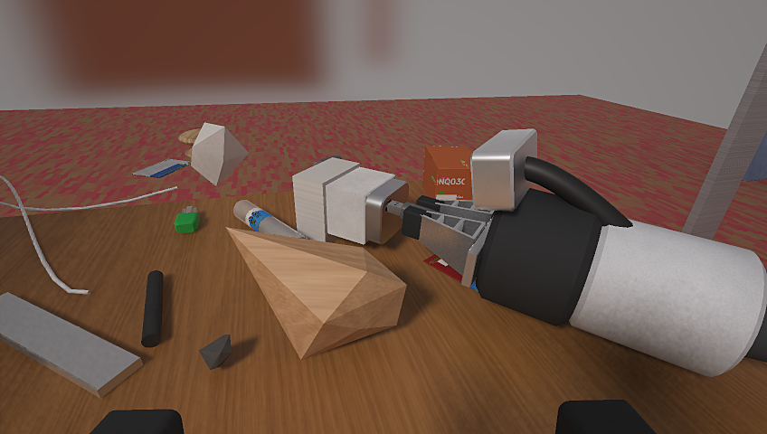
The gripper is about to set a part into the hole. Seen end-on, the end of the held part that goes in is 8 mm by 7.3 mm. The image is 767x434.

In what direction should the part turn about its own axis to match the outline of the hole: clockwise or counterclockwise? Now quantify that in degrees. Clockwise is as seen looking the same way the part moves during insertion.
Unclear from this view: somewhere between 27.0° clockwise and 18.0° counterclockwise. A closer look or another angle would help.

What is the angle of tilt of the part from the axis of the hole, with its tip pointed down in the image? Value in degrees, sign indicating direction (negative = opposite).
-2.8

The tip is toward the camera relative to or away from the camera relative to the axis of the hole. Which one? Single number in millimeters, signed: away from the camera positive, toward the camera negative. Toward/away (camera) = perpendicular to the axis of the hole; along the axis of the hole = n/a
-3.1

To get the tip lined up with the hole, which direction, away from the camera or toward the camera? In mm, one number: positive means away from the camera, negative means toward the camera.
3.1

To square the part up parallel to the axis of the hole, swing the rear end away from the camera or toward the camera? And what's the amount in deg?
0.0°

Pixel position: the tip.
(389, 206)

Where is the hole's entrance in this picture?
(387, 206)

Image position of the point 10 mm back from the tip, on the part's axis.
(401, 210)

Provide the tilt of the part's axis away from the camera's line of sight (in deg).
66.4°

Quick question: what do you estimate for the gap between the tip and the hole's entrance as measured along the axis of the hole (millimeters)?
2.7 mm

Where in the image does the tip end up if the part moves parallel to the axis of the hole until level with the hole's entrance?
(386, 205)

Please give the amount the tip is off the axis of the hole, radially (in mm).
3.1 mm
